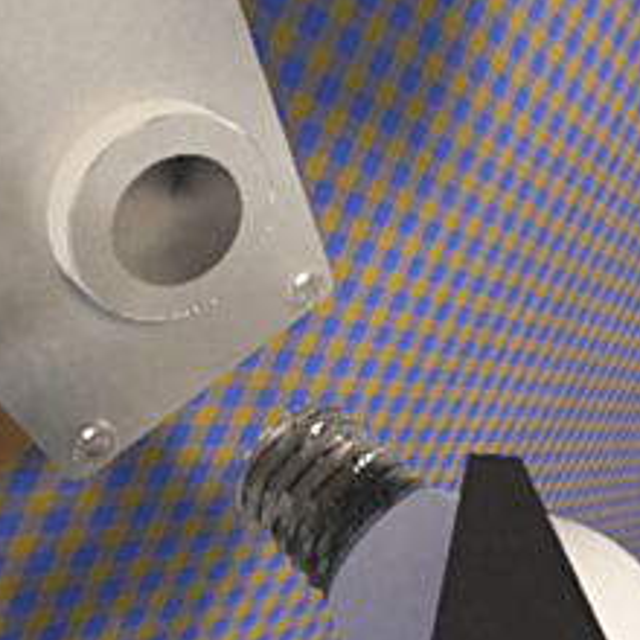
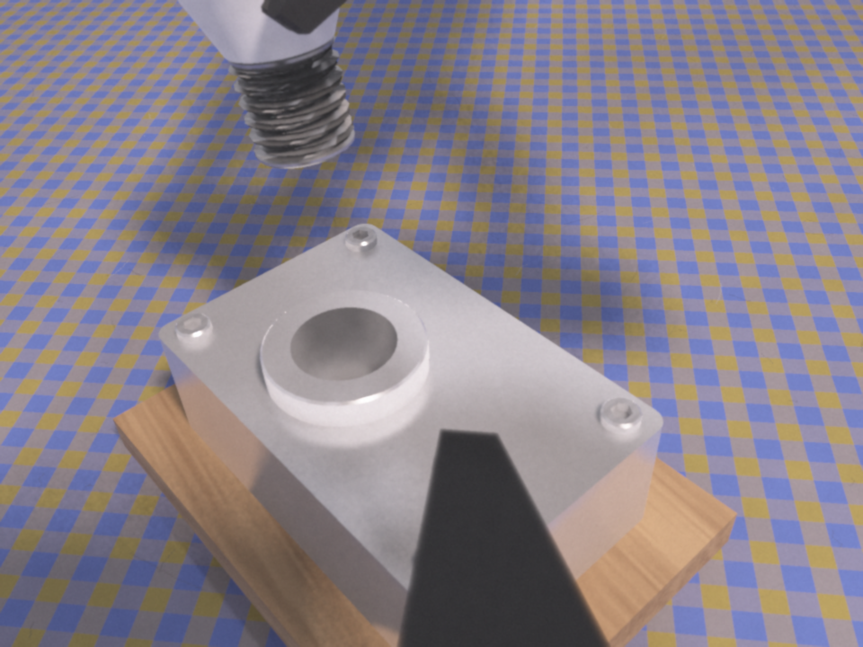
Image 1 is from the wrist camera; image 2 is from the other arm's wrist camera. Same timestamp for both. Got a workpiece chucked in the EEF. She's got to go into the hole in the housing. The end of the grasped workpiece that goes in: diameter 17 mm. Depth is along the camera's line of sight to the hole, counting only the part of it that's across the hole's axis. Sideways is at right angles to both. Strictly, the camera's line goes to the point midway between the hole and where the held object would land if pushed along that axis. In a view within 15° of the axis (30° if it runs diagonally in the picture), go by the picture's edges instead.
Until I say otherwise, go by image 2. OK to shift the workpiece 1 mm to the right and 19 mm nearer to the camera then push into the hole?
Not yet. Swing the workpiece's back end 5° to the right and 7° nearer to the camera, pivoting on its leading end. Then make that move, and push it straight in.
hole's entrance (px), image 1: (180, 222)
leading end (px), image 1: (288, 455)
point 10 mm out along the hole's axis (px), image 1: (225, 254)
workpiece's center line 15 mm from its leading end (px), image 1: (375, 537)
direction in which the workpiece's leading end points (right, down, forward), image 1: [-0.73, -0.54, 0.42]
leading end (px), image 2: (306, 147)
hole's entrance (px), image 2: (344, 342)
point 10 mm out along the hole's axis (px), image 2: (336, 296)
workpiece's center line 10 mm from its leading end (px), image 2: (290, 87)
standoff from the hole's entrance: 26 mm
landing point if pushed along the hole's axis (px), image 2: (326, 273)
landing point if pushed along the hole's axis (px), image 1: (173, 352)
